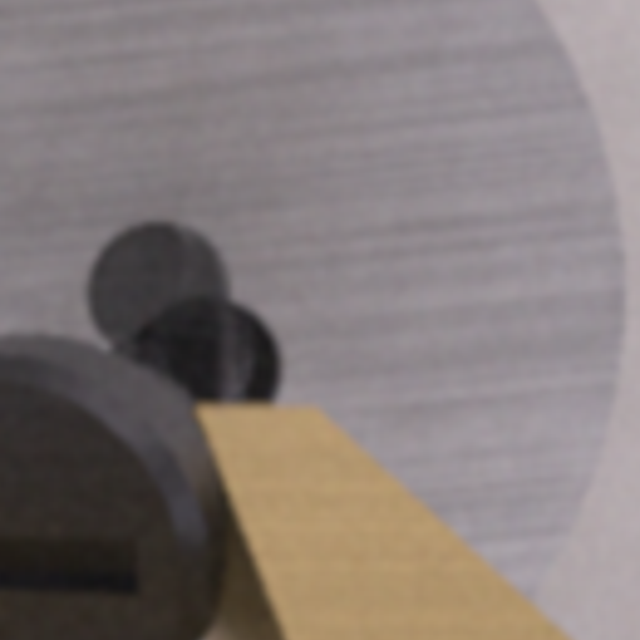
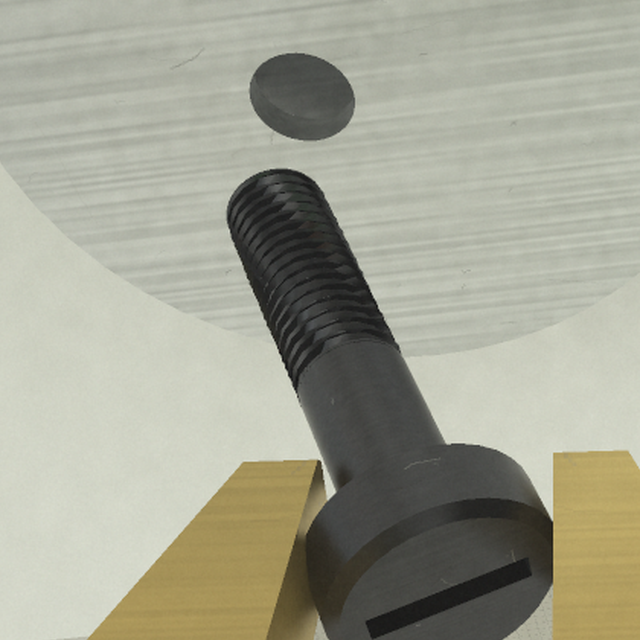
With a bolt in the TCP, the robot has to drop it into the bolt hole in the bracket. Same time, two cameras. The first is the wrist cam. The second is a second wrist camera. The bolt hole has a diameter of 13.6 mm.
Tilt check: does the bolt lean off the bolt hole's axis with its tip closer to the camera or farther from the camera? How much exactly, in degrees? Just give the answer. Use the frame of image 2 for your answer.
Farther, 9°

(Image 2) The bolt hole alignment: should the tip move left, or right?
Right

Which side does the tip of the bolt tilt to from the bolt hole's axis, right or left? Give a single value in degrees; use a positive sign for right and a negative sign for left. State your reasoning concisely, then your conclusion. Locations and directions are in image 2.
Tip at (275, 209)
50 mm back along its center line: (409, 508)
If it were straight, that would be at (214, 556)
The difference has a component of 182.2 px right
At about 10.72 px/mm, that's 182.2 / 10.72 = 17.0 mm
Its back end leans asin(17.0 / 50) = 20° that way, so its tip points left
Final answer: -20

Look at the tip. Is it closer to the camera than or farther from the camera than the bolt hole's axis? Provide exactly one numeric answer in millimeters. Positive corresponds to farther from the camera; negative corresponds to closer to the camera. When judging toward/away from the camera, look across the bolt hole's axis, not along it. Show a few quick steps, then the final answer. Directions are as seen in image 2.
Tip at (275, 209), bolt hole at (302, 98)
Gap along the axis ≈ 25.6 mm
Pushed straight in, it lands at (297, 78)
Its miss has a component of 18.1 px closer to the camera
Scale that way ≈ 6.42 px/mm
Offset = 18.1 / 6.42 = 2.8 mm
Final answer: -2.8
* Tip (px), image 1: (212, 365)
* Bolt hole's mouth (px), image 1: (159, 293)
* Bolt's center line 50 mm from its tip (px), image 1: (51, 512)
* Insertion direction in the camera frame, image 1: [0.00, -0.09, 1.00]
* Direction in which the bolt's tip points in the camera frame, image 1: [0.37, -0.12, 0.92]
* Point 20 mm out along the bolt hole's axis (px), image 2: (285, 198)
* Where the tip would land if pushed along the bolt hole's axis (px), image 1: (159, 324)

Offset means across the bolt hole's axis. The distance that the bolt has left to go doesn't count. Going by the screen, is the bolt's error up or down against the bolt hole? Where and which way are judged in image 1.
The error is down on the screen.

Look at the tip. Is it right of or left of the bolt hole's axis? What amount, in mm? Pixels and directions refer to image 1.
Right, 0.1 mm
